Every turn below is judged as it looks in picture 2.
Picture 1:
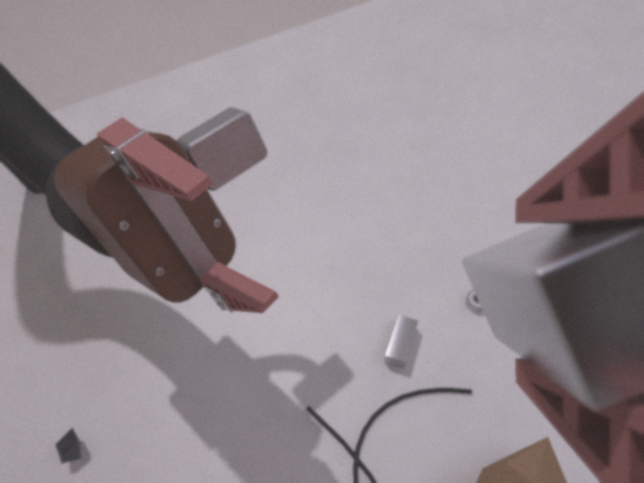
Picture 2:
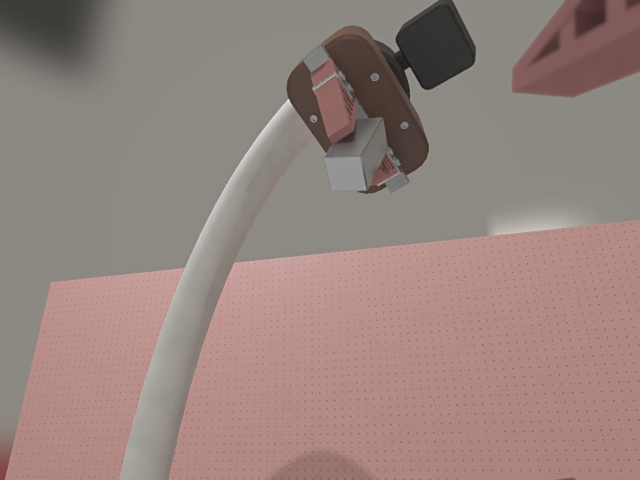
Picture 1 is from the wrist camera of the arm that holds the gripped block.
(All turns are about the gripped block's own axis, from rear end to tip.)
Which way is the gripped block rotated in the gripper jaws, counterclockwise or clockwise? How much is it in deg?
23° clockwise
